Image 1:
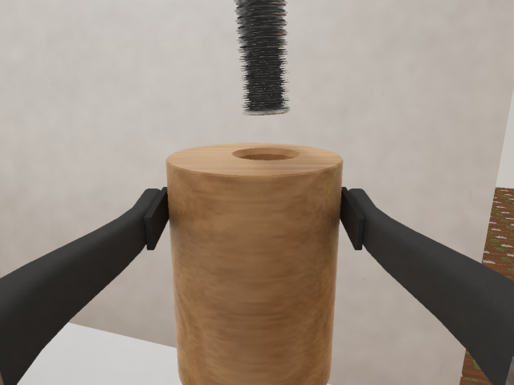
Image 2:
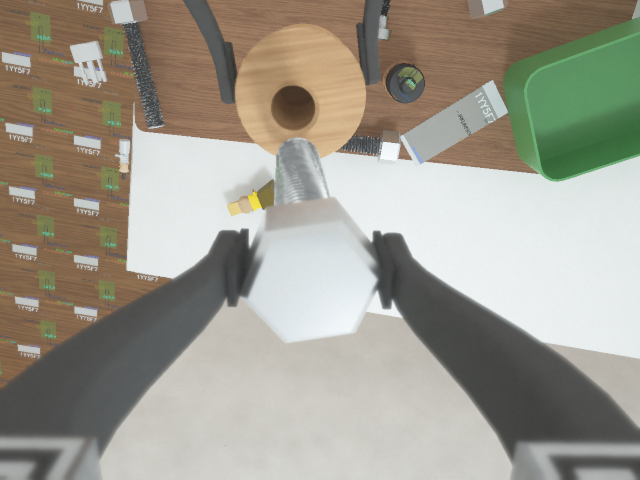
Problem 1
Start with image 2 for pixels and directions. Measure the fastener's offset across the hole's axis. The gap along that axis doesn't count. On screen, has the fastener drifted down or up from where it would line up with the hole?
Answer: Down

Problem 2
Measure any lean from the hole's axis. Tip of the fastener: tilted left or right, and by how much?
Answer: Left by 3°

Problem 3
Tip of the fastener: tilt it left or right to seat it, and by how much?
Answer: Right by 3°

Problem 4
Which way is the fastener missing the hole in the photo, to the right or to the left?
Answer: It's missing it to the right.

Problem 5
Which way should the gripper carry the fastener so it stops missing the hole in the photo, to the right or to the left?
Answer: It should carry it to the left.

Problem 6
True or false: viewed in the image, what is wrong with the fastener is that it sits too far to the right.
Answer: True
